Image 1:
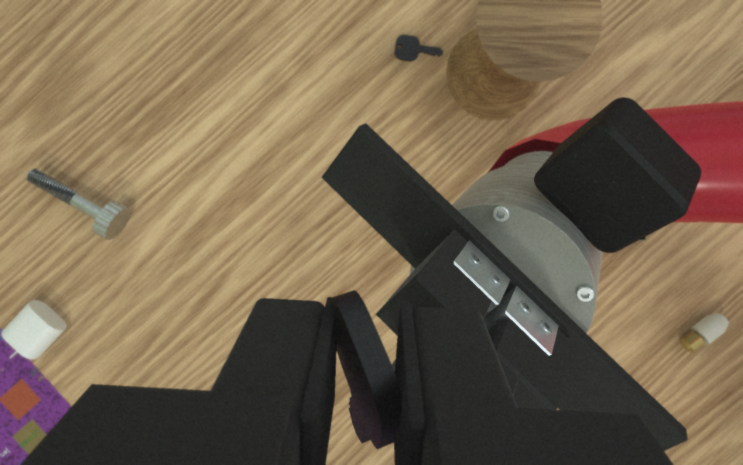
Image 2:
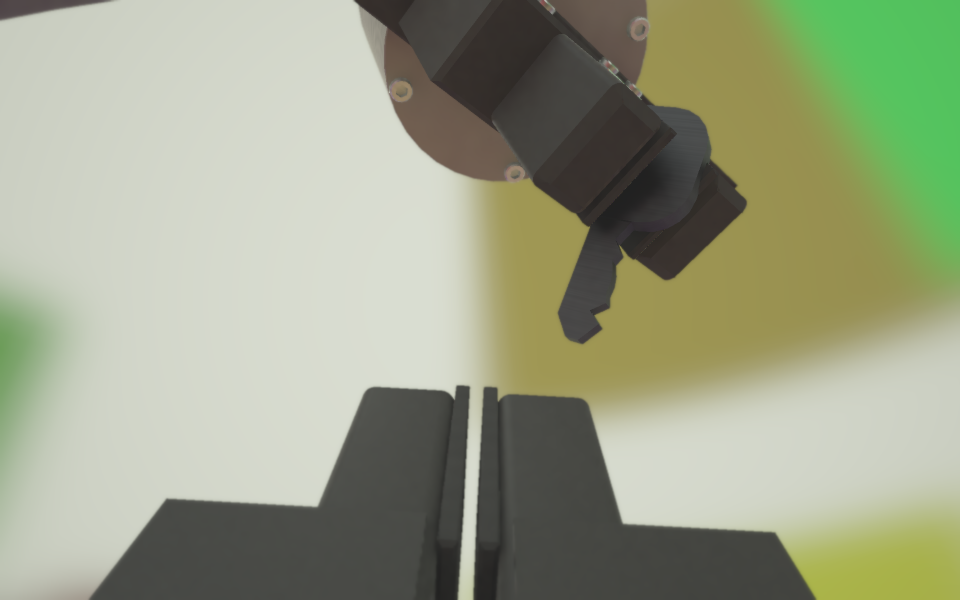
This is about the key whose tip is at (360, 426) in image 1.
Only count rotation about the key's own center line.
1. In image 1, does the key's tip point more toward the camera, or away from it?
Away
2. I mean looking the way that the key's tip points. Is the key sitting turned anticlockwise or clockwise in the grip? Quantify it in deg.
Anticlockwise, 24°
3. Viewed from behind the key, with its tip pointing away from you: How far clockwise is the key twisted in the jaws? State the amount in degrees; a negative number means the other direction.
-24
